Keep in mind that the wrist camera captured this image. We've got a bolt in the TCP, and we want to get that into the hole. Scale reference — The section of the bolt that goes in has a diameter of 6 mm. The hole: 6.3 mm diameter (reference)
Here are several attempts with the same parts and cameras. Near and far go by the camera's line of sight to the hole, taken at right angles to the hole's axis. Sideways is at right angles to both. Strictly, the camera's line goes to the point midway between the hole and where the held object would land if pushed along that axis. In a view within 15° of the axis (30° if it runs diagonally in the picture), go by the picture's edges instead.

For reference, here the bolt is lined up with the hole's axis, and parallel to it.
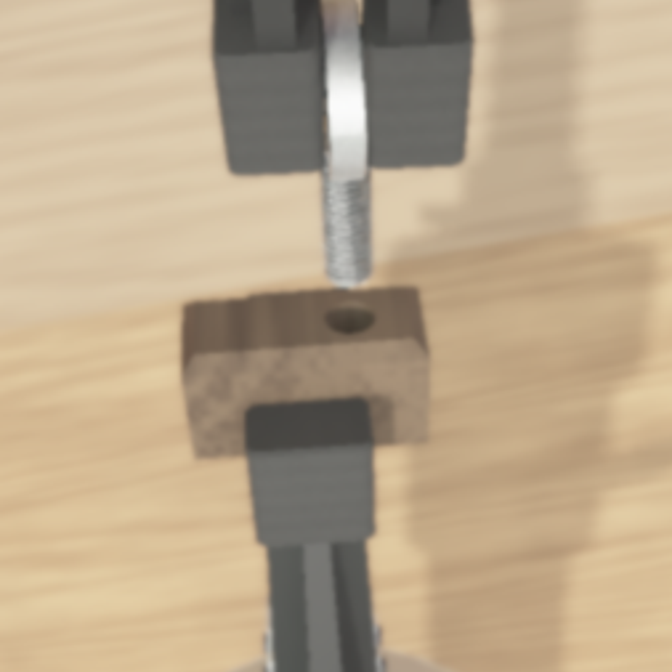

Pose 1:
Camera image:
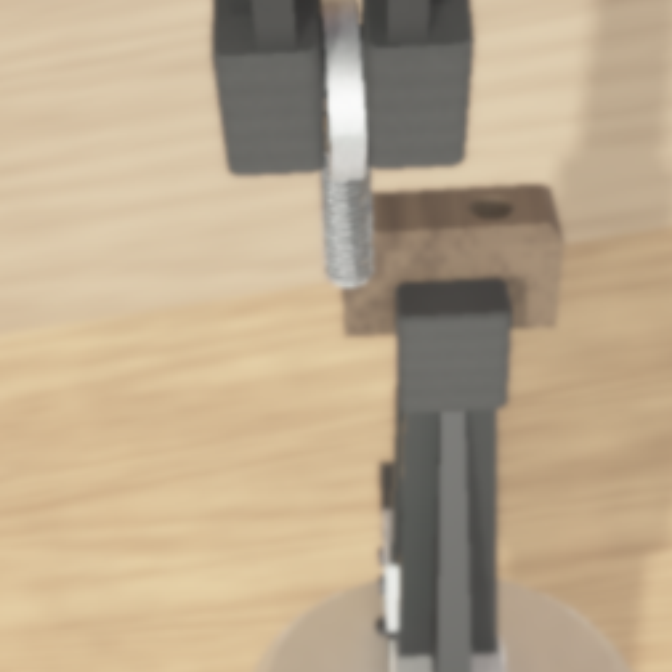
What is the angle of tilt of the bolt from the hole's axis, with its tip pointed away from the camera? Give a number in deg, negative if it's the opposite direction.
3

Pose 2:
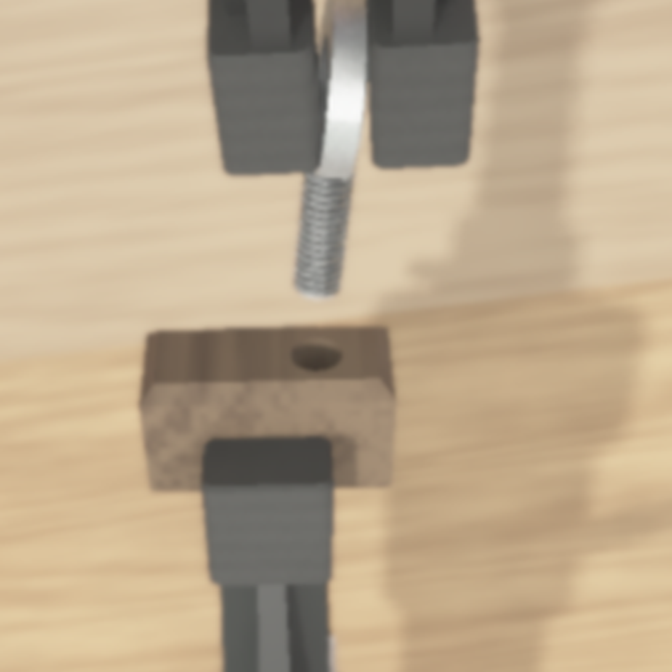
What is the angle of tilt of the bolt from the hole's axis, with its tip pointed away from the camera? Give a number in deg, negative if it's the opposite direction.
-6

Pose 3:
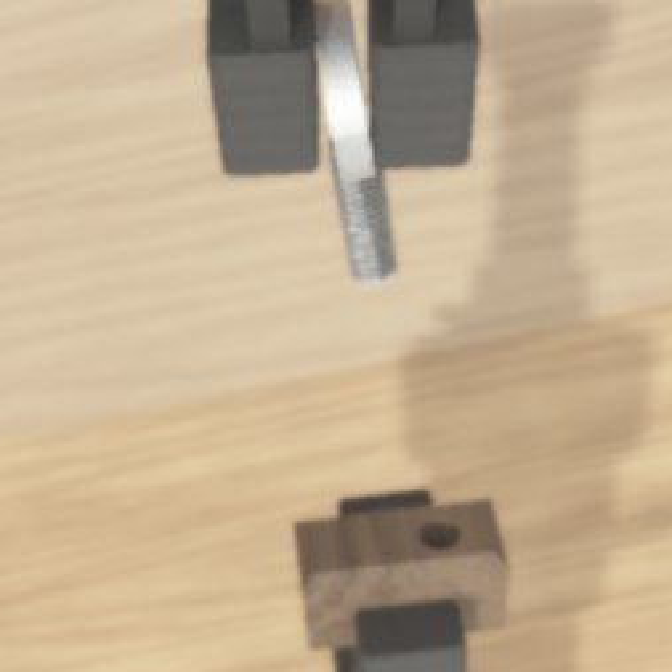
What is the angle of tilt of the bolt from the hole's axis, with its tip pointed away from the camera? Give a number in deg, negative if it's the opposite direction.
0

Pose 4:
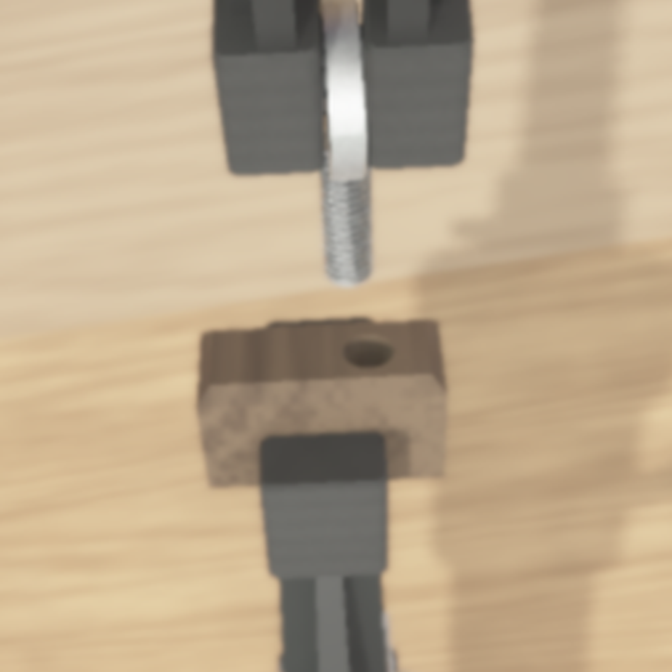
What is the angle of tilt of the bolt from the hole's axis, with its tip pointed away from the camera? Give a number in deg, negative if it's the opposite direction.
0

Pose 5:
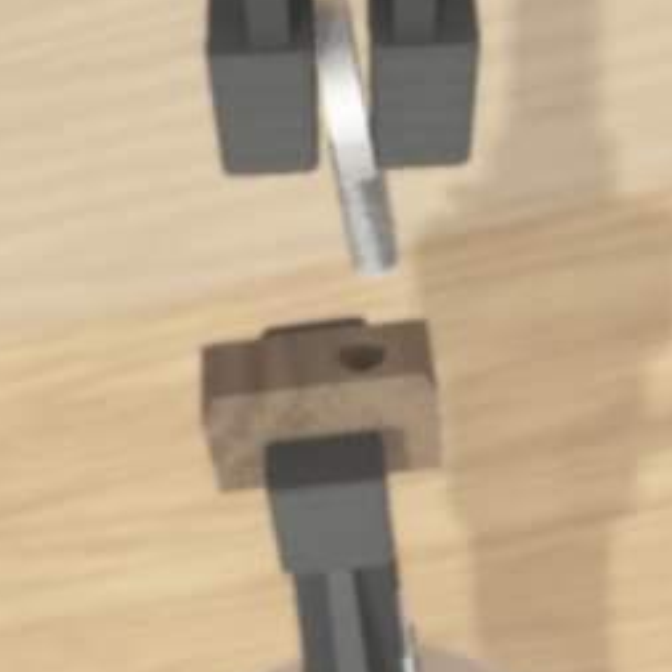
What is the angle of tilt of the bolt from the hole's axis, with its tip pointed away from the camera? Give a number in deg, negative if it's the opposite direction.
2

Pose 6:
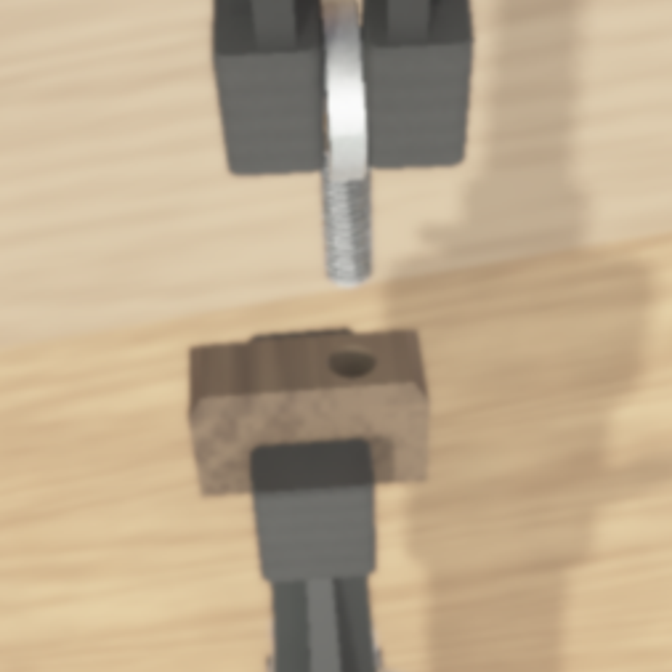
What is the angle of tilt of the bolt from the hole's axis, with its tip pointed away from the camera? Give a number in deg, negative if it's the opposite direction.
0

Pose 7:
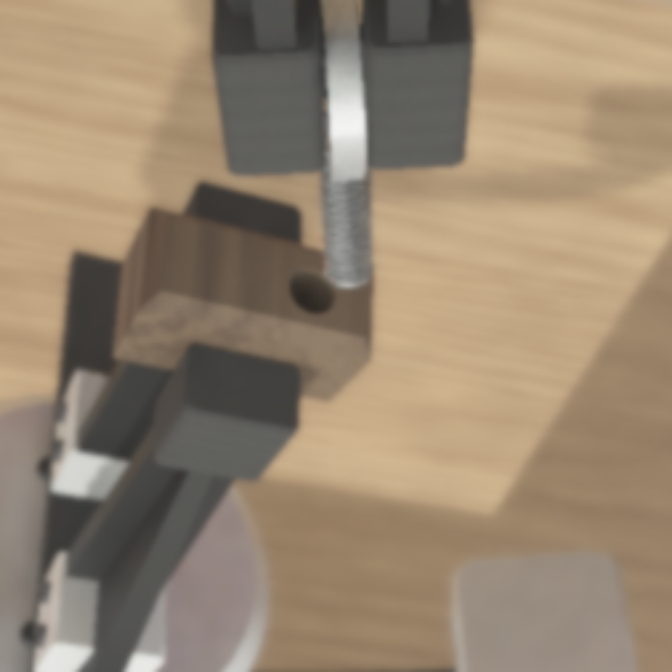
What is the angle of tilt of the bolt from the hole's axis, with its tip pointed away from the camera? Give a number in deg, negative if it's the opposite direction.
-7
